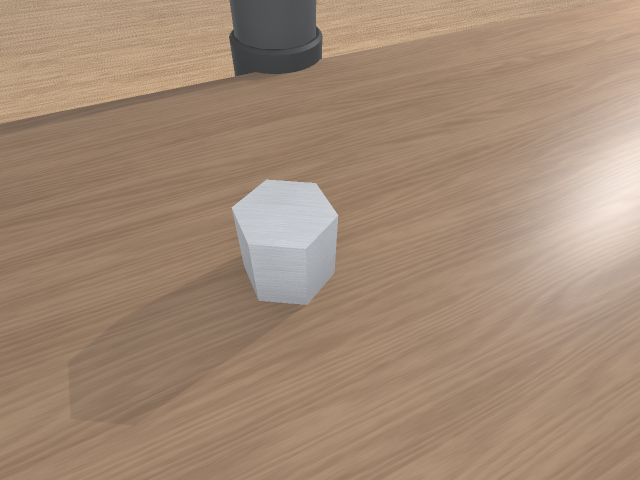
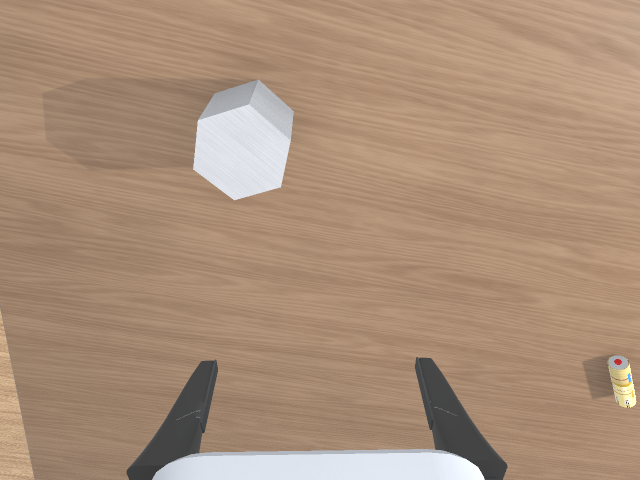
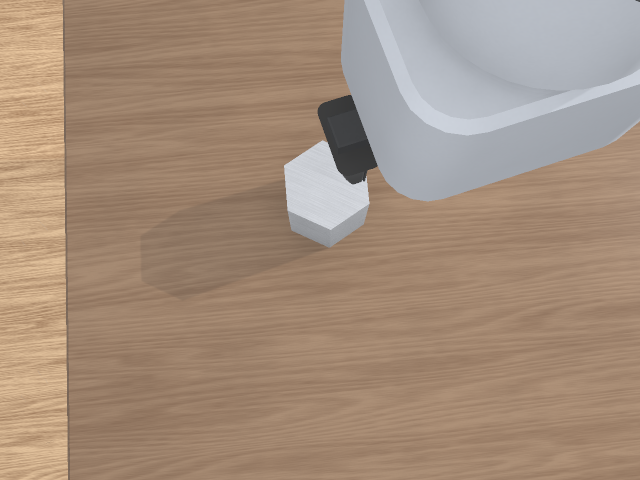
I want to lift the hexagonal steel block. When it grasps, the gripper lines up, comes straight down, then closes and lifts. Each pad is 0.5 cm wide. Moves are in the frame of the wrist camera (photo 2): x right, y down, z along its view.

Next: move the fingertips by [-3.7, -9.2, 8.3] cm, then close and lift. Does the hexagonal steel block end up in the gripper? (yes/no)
yes

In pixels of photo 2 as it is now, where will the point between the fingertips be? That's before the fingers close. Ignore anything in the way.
[245, 140]

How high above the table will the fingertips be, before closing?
2.6 cm

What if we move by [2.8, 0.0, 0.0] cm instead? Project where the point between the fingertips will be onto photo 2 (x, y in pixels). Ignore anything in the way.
[400, 363]

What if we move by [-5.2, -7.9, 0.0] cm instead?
[161, 127]

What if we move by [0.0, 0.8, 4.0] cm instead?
[317, 356]

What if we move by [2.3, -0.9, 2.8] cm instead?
[375, 322]

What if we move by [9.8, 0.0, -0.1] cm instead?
[613, 364]

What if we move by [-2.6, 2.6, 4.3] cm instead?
[256, 396]

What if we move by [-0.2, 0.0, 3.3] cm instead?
[313, 341]
